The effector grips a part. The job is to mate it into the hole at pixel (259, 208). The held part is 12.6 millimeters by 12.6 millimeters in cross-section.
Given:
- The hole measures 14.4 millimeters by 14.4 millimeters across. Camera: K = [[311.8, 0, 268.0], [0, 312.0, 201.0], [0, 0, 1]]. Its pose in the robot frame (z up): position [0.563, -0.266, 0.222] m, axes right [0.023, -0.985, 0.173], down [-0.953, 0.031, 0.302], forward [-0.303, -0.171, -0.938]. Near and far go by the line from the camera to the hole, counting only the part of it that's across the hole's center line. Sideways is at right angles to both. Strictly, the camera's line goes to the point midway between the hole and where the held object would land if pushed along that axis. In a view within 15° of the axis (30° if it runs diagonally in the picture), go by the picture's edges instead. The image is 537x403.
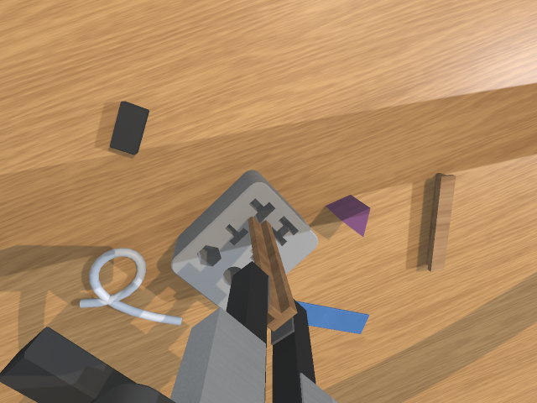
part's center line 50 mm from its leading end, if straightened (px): [270, 261]
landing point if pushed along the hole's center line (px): [256, 223]
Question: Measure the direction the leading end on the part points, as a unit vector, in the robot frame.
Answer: [0.04, -0.05, -1.00]
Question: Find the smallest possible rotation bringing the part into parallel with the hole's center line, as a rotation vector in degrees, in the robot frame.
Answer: [3, 3, 0]
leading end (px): [256, 223]
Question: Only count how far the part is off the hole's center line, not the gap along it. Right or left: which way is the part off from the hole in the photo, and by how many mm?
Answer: Left, 5.5 mm
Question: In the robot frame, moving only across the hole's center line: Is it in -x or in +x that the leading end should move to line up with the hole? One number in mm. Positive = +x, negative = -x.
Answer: 9.7
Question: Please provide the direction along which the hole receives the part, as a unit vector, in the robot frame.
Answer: [0.00, 0.00, -1.00]
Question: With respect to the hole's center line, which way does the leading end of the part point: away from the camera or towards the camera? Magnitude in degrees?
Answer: towards, 1 deg
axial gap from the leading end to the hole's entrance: 1.4 mm
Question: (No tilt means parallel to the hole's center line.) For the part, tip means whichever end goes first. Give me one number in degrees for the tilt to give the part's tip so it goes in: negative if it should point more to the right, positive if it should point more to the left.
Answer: +4°
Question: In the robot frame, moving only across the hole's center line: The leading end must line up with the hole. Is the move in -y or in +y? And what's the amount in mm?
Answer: -y, 2.1 mm
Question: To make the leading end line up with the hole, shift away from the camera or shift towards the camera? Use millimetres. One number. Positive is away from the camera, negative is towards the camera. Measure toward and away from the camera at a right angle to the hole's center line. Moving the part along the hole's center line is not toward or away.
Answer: -8.3
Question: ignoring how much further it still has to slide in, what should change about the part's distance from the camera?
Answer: make it closer
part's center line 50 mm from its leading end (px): [265, 266]
